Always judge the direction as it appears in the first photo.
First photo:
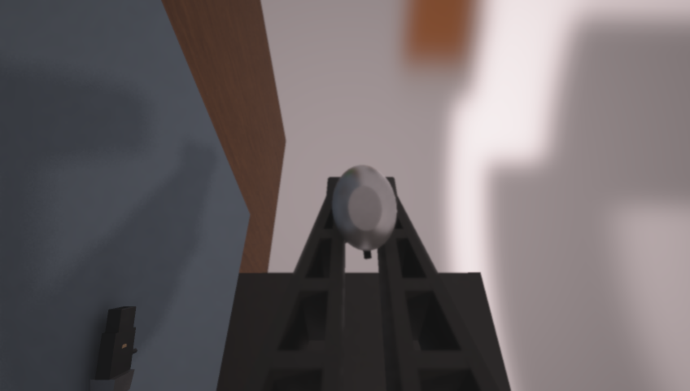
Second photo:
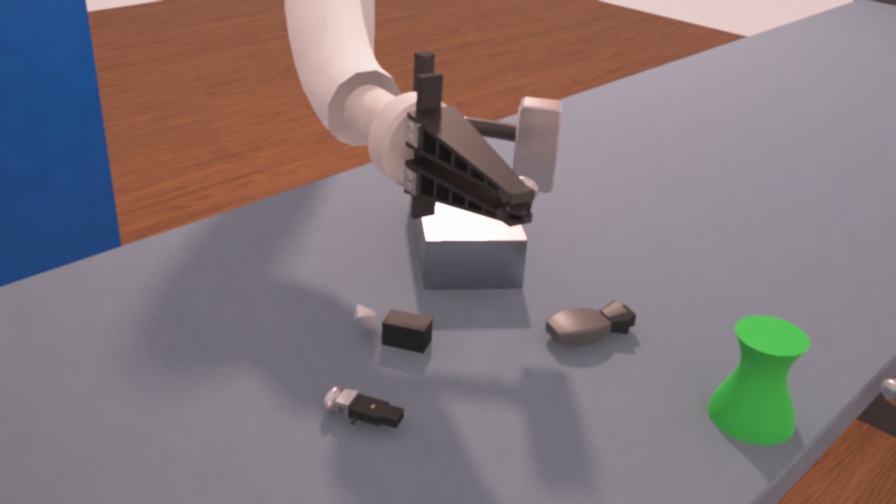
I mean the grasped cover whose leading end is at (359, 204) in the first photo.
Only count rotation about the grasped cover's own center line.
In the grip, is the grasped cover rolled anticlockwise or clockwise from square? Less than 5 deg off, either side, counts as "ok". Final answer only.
anticlockwise
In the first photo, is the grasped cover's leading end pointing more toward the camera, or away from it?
away
